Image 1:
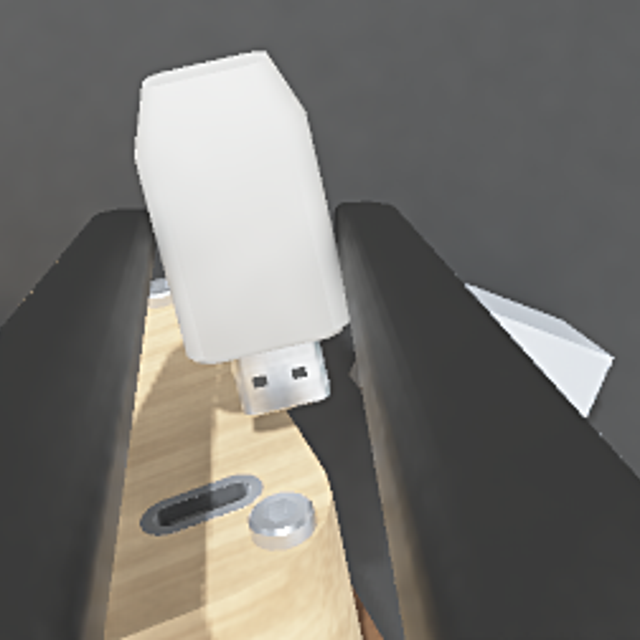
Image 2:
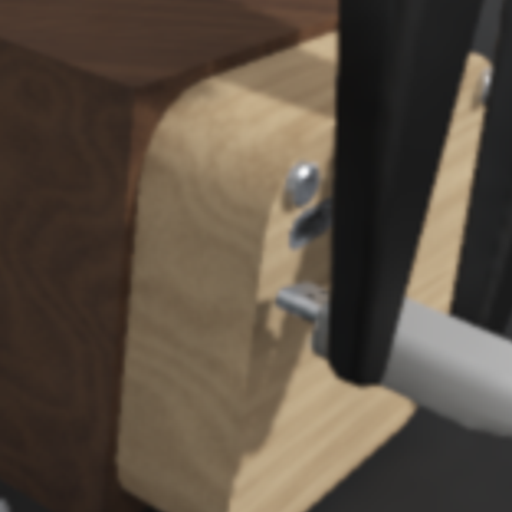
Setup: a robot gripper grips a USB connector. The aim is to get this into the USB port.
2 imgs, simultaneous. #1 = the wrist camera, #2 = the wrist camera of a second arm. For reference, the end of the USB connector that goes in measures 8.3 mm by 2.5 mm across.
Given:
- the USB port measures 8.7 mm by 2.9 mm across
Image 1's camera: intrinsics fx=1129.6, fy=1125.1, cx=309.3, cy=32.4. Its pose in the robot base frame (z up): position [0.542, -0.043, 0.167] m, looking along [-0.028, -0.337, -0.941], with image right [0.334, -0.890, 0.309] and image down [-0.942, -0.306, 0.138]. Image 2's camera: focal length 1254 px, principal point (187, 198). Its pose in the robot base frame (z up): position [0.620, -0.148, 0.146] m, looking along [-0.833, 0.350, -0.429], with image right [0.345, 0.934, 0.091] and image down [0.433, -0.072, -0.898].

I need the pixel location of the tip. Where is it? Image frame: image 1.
(287, 403)
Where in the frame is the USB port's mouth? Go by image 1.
(202, 504)
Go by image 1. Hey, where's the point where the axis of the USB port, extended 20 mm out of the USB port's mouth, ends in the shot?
(152, 293)
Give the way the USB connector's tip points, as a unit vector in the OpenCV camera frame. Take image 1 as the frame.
[0.22, 0.96, 0.19]
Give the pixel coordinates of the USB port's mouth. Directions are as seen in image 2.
(312, 222)
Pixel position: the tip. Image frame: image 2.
(291, 293)
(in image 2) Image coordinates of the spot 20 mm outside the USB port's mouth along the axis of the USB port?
(458, 282)
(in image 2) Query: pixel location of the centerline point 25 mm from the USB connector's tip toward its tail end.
(486, 382)
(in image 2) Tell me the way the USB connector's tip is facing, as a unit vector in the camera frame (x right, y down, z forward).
[-0.80, -0.34, 0.49]
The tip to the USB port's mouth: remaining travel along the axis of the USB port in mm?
4 mm
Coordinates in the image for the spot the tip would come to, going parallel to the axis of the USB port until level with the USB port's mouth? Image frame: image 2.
(263, 281)
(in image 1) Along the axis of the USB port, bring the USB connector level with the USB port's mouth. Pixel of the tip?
(295, 441)
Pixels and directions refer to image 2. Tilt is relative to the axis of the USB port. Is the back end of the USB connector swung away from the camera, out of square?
Yes
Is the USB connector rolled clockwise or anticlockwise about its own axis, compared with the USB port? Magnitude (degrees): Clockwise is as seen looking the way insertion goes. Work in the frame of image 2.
Clockwise, 15°
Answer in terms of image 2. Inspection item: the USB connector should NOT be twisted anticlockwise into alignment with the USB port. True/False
False
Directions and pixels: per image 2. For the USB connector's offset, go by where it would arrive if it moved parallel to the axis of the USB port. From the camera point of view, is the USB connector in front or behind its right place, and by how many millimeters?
In front, 6 mm
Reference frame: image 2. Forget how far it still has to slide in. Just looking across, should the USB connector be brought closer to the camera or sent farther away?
farther away
